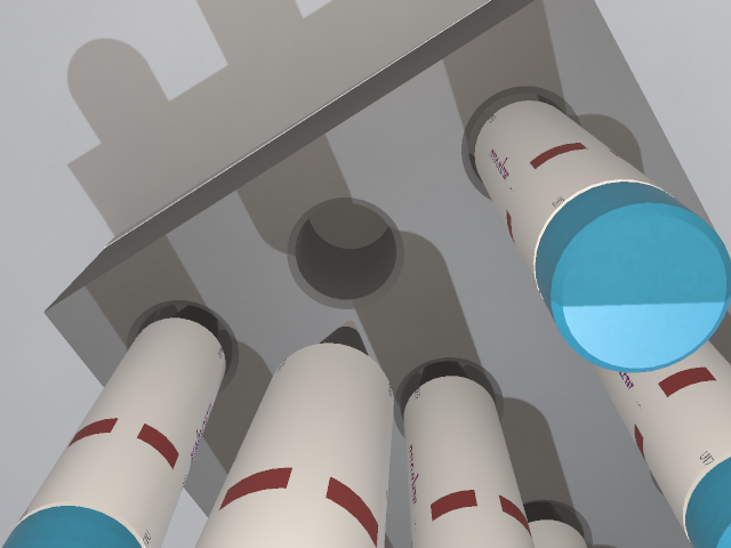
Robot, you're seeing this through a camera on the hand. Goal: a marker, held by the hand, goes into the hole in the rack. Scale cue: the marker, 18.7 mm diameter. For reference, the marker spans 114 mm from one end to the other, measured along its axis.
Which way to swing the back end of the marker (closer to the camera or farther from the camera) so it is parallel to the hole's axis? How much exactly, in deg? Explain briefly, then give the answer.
If it were straight, the marker would be seen about 22° from end-on
It's seen about 17° from end-on
Its back end leans 22 - 17 = 5° closer to the camera, so its leading end points farther from the camera
=> 5° farther

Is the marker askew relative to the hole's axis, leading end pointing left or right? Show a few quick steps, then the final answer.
Leading end at (350,325)
50 mm back along its center line: (323,431)
If it were straight, that would be at (341,463)
The difference has a component of 20.4 px left
At about 7.35 px/mm, that's 20.4 / 7.35 = 2.8 mm
Its back end leans asin(2.8 / 50) = 3° that way, so its leading end points right
=> Right

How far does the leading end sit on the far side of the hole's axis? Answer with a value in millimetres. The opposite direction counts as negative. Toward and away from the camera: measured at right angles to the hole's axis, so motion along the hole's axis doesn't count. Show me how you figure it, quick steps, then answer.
Leading end at (350,325), hole at (345,254)
Gap along the axis ≈ 6.8 mm
Pushed straight in, it lands at (350,312)
Its miss has a component of 57.1 px farther from the camera
Scale that way ≈ 4.83 px/mm
Offset = 57.1 / 4.83 = 11.8 mm
=> 11.8

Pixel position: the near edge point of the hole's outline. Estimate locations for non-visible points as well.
(349,205)

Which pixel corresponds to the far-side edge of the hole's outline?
(342,302)

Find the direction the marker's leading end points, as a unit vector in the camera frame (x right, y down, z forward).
[0.06, -0.23, 0.97]

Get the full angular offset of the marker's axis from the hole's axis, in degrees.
6
